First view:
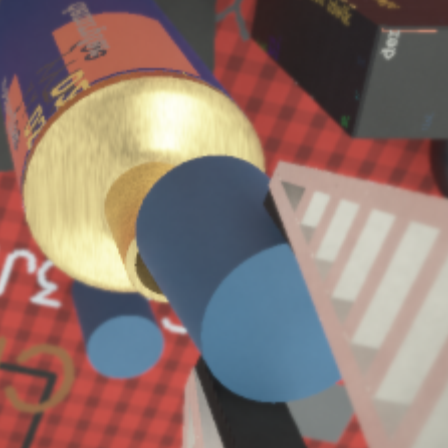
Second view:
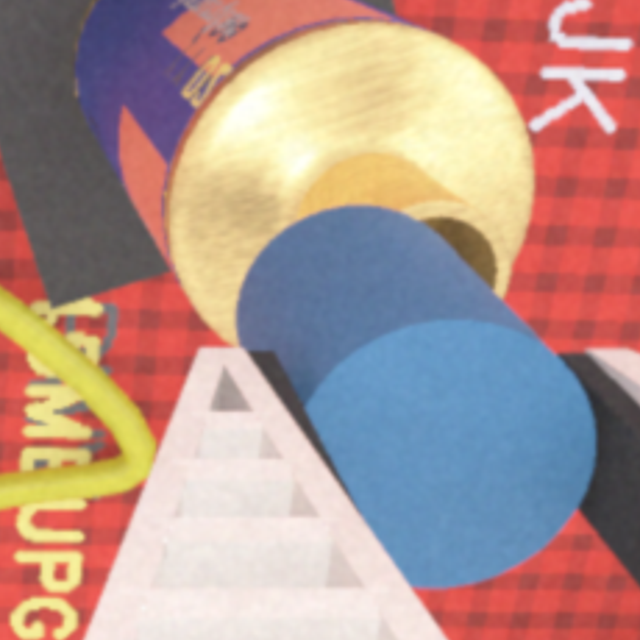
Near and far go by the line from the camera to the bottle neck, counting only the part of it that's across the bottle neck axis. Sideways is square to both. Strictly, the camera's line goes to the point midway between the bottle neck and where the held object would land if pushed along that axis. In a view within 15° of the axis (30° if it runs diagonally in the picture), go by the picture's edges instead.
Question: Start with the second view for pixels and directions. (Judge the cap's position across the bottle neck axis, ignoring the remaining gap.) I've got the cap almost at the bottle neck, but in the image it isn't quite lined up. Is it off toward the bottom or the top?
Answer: bottom
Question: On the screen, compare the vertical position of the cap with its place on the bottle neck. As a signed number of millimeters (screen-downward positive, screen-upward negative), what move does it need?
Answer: -1 mm
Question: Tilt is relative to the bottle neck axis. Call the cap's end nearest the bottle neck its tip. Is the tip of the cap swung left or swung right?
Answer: It's swung right.
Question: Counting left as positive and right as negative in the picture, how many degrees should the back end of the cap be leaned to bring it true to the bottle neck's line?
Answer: -6°
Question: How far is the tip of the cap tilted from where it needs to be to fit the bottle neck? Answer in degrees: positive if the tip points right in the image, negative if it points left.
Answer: +6°
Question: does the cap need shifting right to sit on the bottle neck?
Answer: yes
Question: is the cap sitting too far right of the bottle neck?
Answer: no
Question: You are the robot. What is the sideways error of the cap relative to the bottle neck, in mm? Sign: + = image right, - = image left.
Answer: -10 mm
